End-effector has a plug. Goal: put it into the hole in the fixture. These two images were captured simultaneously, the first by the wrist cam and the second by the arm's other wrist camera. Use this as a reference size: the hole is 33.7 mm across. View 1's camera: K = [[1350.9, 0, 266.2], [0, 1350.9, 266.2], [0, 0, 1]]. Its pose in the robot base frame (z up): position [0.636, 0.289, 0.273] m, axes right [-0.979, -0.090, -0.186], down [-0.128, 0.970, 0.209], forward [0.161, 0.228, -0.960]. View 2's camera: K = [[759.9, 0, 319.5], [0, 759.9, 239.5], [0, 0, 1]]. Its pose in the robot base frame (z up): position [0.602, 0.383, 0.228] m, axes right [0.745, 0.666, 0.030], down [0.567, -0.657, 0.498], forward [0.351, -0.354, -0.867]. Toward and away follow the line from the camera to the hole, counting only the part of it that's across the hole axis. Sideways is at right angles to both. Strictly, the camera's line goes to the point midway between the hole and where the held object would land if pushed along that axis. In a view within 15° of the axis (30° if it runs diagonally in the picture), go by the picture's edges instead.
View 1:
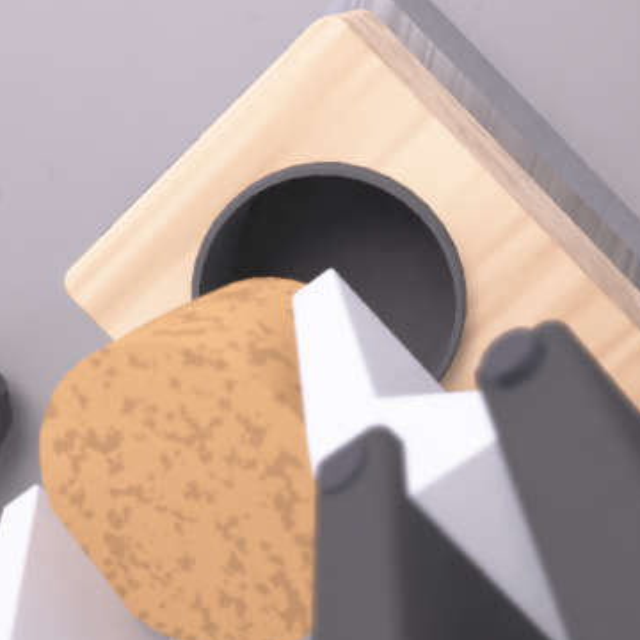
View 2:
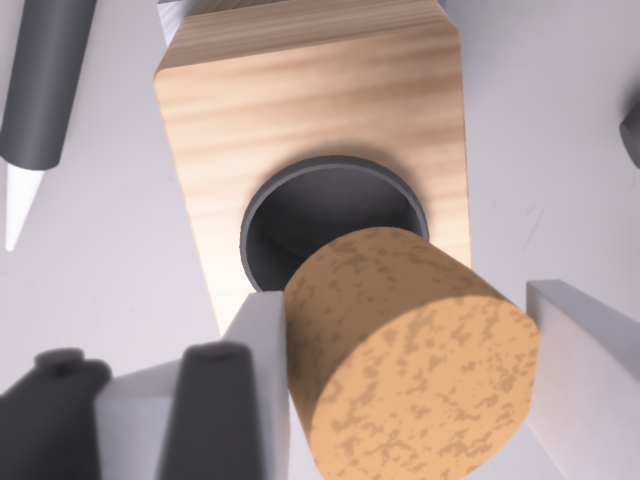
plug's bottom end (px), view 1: [289, 398]
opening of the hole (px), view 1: [325, 303]
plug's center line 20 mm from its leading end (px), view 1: [204, 485]
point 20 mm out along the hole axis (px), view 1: [300, 343]
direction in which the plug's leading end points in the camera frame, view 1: [0.44, -0.36, 0.82]
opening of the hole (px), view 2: [334, 249]
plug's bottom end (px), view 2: [363, 308]
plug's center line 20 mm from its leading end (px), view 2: [420, 389]
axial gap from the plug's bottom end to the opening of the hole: 25 mm
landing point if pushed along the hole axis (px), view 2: [352, 231]
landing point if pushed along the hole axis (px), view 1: [322, 340]
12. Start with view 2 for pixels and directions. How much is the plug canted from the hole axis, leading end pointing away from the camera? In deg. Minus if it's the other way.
-3
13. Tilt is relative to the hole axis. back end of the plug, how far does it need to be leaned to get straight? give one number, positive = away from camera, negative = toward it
-3°
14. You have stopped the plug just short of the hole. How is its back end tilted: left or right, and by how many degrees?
Right, 19°
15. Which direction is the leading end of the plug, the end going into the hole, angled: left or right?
left
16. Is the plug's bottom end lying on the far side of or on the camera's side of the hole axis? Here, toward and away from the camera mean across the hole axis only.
camera's side
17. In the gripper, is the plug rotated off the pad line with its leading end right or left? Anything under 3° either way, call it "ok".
left
